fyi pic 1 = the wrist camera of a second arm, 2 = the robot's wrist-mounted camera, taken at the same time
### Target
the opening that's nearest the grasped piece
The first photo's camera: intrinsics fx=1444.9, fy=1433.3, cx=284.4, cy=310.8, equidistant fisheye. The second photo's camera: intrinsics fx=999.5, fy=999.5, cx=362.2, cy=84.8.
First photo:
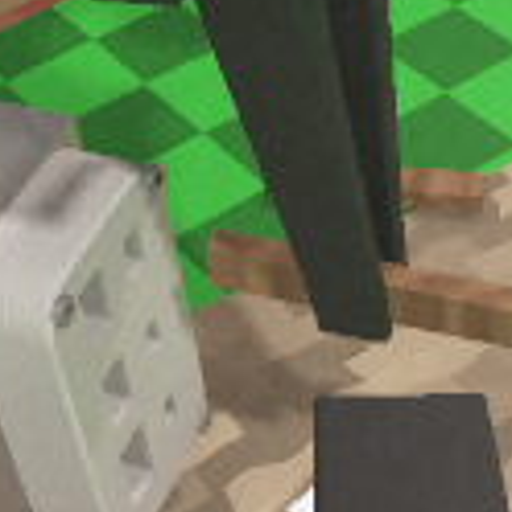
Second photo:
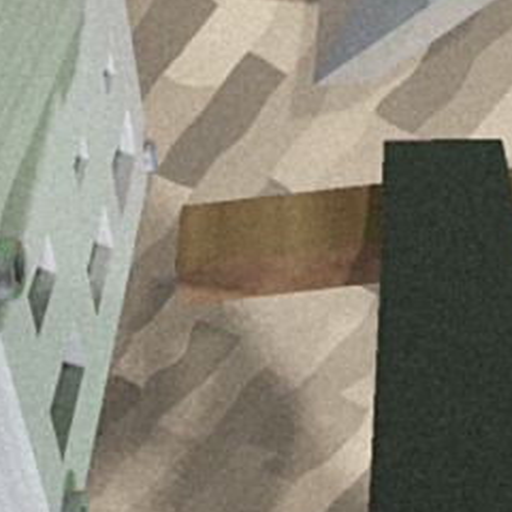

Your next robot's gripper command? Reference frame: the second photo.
Tilt the grasped piece's rear end 3° down in the image, pivoting on its leading end. Shift the grasped piece 3 mm down in the image and 2 mm away from the camera. Then push it straight in.

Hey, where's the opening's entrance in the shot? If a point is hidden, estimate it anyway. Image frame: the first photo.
(134, 252)

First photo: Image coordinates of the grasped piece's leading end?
(214, 257)

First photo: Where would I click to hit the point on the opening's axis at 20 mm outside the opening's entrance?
(216, 271)

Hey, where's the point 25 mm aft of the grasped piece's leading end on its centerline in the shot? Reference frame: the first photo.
(324, 279)

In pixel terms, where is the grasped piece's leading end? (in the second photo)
(182, 254)

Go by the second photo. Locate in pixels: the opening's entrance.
(43, 284)

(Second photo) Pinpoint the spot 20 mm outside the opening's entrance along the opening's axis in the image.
(202, 274)

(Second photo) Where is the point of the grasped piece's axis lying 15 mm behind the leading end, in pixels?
(302, 240)

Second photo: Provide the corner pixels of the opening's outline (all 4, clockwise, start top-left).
(48, 233), (57, 273), (38, 338), (27, 296)

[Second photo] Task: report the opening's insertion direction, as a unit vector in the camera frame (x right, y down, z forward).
[-1.00, 0.06, -0.04]

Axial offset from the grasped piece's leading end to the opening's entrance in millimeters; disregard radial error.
18 mm

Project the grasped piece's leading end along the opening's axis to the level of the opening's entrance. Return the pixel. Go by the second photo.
(37, 263)

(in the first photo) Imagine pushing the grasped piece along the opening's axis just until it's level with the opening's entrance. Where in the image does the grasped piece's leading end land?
(141, 240)

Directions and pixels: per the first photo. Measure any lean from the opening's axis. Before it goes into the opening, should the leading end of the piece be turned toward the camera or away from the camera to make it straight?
away
